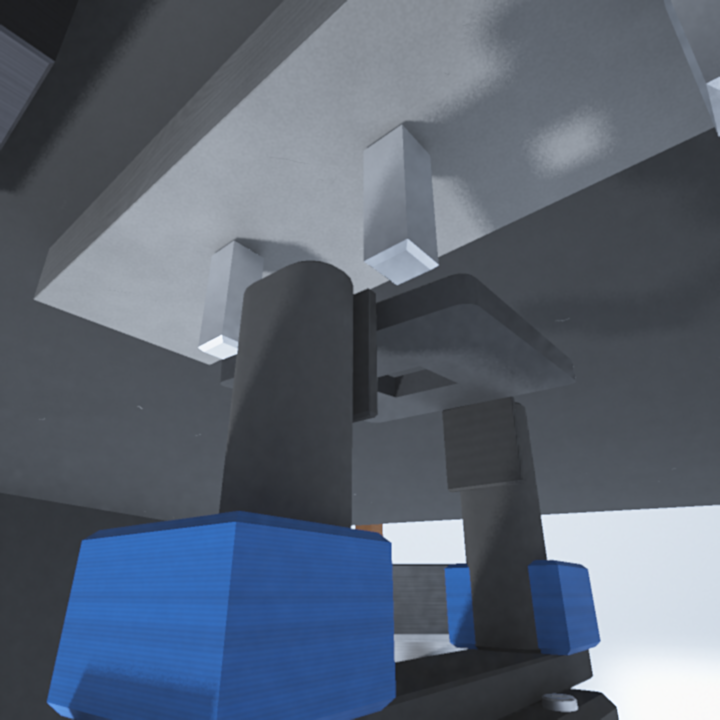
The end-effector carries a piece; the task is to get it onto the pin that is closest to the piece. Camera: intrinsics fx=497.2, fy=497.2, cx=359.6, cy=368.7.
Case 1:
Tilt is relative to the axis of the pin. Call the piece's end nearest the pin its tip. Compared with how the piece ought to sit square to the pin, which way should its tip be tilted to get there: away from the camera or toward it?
Away from the camera
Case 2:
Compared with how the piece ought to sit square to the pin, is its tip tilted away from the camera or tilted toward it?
Toward it
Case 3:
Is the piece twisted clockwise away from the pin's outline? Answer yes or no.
Yes
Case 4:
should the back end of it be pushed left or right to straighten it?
left
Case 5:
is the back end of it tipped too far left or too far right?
right
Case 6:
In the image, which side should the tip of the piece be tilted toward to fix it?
Right
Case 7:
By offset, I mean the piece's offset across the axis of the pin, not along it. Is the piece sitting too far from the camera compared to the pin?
No
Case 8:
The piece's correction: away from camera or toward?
Away from the camera.
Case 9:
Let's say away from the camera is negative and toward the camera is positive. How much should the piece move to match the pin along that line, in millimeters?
-3.8 mm
